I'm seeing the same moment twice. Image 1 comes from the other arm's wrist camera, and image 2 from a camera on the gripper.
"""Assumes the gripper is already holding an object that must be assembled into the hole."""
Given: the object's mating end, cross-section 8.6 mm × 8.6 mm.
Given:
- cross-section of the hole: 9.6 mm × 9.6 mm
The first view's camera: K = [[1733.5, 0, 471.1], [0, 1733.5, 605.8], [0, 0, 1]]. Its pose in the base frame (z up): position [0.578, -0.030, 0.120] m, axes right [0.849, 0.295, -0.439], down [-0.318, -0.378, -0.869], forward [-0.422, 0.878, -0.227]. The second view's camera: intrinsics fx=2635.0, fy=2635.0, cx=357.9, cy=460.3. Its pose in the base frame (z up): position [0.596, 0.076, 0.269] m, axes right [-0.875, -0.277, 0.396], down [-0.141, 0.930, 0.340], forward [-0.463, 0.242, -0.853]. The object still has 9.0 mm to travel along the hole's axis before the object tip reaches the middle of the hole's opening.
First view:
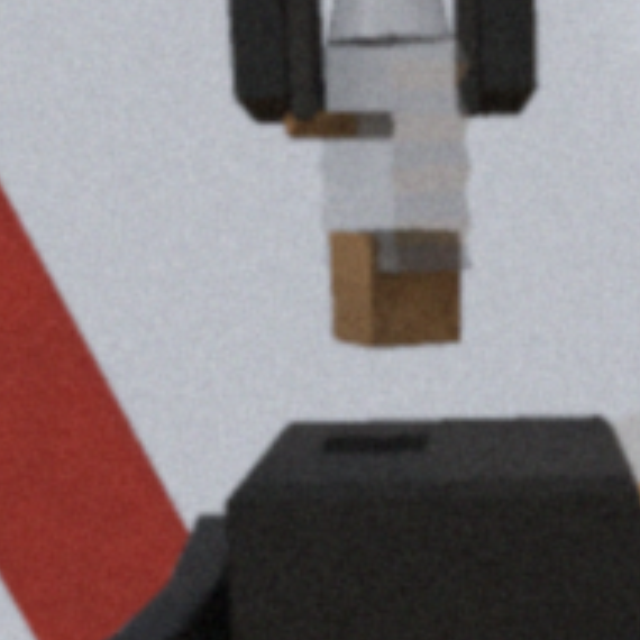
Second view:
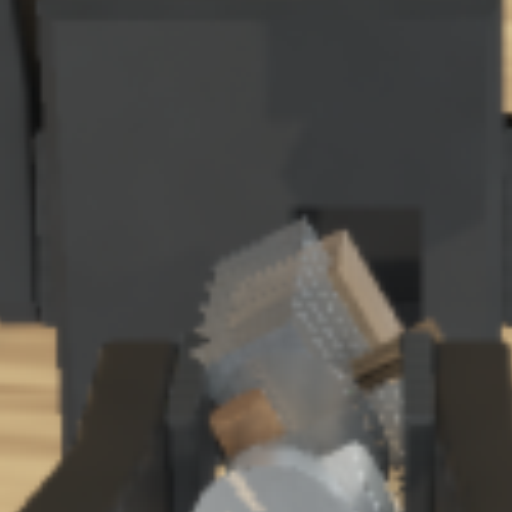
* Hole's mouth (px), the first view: x=374, y=444
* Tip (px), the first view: x=396, y=342
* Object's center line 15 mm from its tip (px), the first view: x=392, y=166
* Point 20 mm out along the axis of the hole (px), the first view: x=365, y=215
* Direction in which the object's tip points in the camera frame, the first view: [0.02, 0.97, 0.25]
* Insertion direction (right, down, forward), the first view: [0.02, 0.97, 0.25]
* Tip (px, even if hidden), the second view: x=320, y=306
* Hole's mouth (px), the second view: x=356, y=270
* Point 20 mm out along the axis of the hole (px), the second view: x=350, y=367
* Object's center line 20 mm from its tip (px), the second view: x=306, y=411
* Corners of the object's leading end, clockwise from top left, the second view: x=240, y=284, x=342, y=230, x=399, y=328, x=298, y=380
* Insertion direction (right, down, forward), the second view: [0.02, -0.38, 0.92]
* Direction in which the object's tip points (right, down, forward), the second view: [0.03, -0.38, 0.92]
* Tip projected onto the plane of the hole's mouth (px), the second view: x=324, y=265
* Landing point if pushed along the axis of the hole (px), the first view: x=400, y=444
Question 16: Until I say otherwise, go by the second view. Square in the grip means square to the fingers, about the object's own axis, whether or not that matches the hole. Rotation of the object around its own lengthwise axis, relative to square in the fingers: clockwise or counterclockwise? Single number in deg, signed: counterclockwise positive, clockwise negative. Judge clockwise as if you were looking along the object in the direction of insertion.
29
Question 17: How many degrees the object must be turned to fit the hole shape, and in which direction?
29° clockwise
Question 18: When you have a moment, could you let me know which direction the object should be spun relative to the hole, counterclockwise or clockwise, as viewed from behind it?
Clockwise
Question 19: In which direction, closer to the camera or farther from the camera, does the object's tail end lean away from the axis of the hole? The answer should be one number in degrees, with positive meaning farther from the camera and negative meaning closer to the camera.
0
